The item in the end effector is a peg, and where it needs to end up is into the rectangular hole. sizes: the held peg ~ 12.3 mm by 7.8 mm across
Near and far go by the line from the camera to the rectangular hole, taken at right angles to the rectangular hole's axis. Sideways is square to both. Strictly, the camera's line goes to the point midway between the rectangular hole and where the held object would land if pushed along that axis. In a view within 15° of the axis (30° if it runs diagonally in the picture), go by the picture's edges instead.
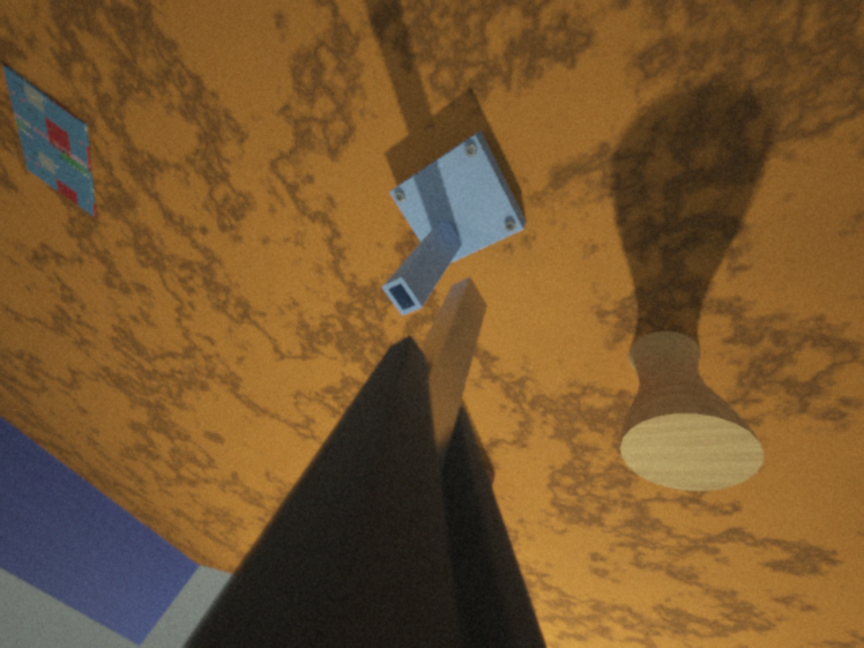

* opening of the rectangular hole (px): x=401, y=297
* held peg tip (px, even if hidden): x=469, y=294
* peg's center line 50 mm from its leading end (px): x=432, y=393
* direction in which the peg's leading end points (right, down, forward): [0.26, -0.52, 0.81]
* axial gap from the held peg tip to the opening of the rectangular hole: 2.58 cm
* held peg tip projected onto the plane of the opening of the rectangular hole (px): x=485, y=261
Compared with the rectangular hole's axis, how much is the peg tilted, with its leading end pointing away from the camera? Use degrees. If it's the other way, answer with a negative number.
5
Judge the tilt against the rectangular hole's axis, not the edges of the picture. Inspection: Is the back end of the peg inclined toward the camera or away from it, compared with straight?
The back end is inclined 5° toward the camera.
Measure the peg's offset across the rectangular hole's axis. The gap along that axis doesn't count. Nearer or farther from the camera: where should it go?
farther
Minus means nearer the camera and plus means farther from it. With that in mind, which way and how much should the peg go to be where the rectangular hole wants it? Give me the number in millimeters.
+38.6 mm
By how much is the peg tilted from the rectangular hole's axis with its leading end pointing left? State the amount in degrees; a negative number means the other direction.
2
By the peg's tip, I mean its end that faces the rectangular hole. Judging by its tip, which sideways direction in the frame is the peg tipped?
Left
